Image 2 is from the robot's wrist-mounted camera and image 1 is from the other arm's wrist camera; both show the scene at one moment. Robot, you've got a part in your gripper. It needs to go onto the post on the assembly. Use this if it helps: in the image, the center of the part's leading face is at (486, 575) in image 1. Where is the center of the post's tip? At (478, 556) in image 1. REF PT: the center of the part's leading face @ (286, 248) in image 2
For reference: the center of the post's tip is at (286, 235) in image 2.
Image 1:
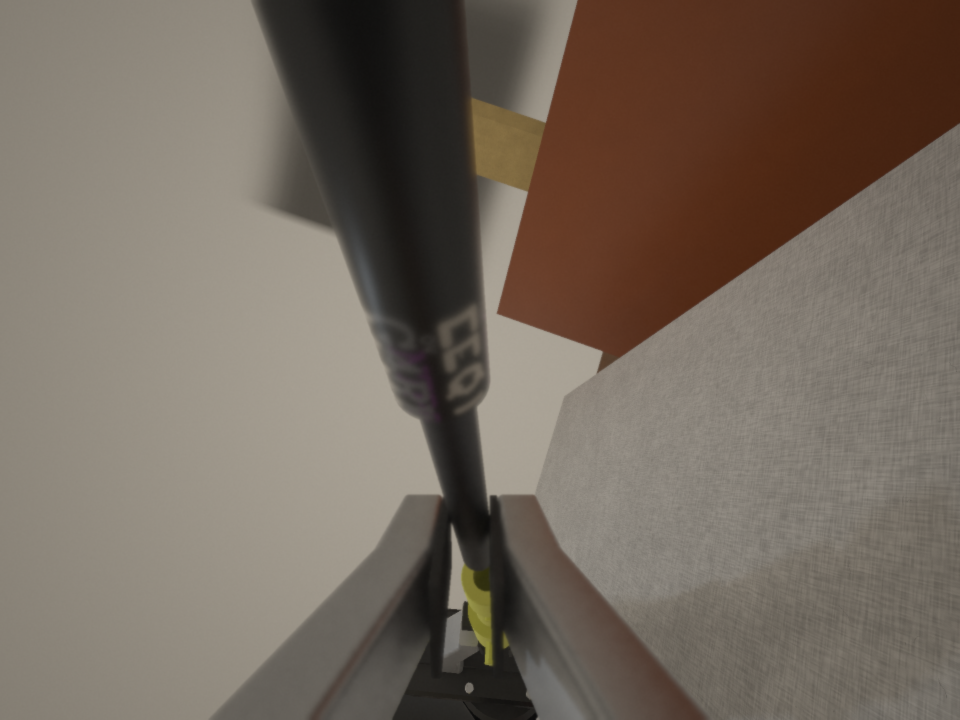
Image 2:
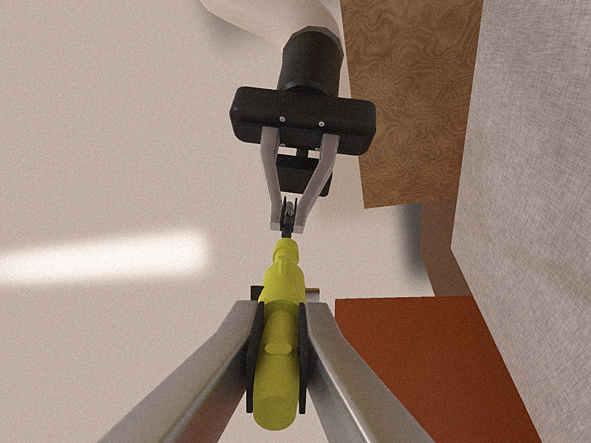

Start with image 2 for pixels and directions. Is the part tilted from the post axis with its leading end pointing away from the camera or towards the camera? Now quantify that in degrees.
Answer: 0°
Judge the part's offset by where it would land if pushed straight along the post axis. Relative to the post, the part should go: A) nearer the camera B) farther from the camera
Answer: A
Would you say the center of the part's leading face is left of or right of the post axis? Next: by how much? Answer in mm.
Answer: 0.8 mm right
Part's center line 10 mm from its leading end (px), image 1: (488, 585)
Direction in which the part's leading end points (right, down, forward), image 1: [-0.06, -0.66, -0.75]
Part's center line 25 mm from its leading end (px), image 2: (285, 264)
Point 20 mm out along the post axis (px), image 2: (285, 244)
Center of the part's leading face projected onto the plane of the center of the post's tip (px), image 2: (287, 238)
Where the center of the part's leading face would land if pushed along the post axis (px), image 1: (481, 548)
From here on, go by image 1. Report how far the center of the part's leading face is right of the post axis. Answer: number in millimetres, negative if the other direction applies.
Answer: 1.2
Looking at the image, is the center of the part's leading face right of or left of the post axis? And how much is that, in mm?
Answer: 1.2 mm right
